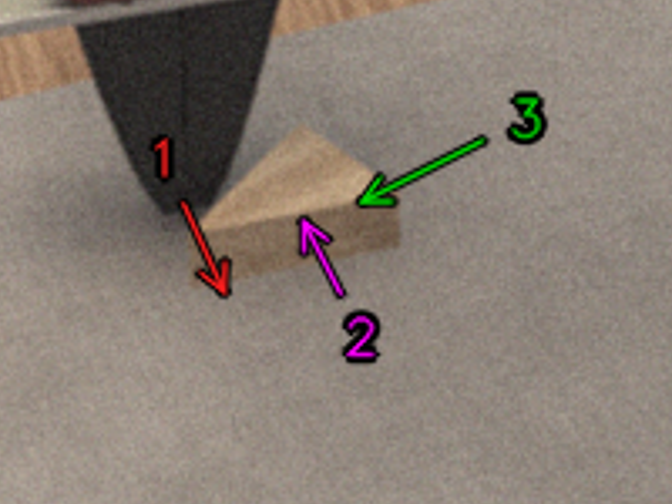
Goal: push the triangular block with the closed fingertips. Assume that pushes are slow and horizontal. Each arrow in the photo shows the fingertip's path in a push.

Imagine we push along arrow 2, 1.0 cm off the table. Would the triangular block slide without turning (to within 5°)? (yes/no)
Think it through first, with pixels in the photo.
The push goes from (341, 294) to (303, 222).
In the photo, it goes mostly up.
The center of mass is at (297, 209).
The push's line passes through the center of mass.
Pushing up, through the center of mass, slides it with almost no turn.
Answer: yes
